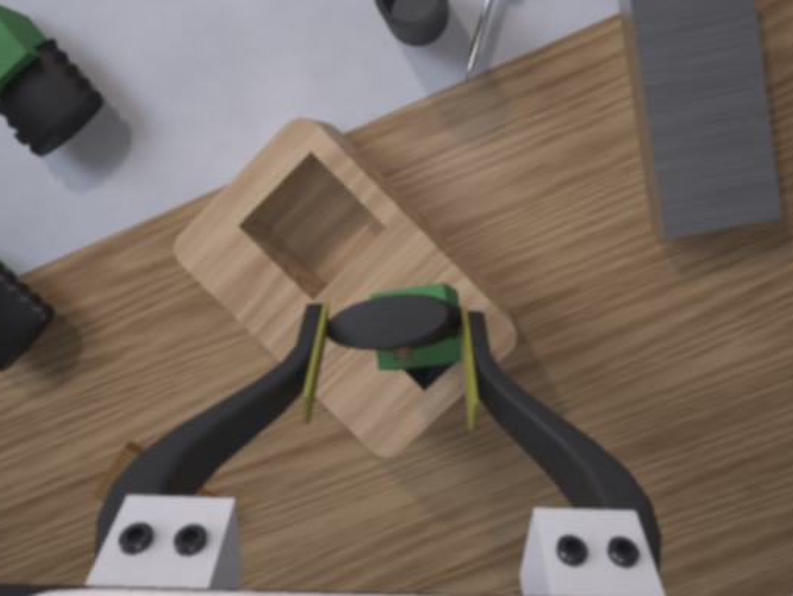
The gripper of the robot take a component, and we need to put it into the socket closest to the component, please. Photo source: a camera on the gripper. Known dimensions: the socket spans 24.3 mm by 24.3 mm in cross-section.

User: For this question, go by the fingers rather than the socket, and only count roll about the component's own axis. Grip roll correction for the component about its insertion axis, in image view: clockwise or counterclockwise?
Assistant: clockwise
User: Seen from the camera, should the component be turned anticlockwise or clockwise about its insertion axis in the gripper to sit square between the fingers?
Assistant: Clockwise
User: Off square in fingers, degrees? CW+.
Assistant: -10°
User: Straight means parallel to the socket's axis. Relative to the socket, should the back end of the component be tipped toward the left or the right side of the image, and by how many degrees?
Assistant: Toward the right side, 14 degrees
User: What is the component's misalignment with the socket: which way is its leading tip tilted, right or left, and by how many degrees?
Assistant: Right, 14 degrees
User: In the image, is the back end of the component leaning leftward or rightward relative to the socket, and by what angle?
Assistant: Leftward, 14°
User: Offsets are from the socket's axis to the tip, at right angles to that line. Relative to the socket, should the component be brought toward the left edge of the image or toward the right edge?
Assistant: It should be brought toward the left edge.
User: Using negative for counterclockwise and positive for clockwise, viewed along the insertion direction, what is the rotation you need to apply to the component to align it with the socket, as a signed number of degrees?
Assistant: -34°
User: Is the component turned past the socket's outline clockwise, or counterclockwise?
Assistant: clockwise
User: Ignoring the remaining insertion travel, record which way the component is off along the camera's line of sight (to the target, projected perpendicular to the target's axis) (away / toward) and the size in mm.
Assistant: Toward, 5.3 mm
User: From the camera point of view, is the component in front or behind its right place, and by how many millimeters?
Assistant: In front, 5.3 mm
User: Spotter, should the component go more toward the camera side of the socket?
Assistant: No
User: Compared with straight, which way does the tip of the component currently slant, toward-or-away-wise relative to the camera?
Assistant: Away from the camera
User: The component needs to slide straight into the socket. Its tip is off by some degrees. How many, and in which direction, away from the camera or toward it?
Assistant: 17 degrees, away from the camera.
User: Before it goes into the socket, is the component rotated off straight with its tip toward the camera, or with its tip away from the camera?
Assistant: It's rotated with its tip away from the camera.
